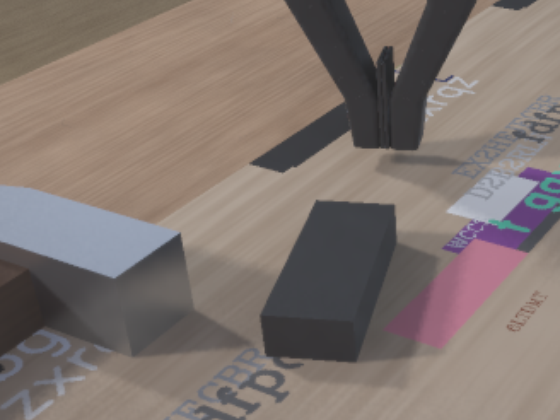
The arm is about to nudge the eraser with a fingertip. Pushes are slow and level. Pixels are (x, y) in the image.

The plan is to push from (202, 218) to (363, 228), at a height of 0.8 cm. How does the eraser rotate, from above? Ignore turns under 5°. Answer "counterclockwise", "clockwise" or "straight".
clockwise
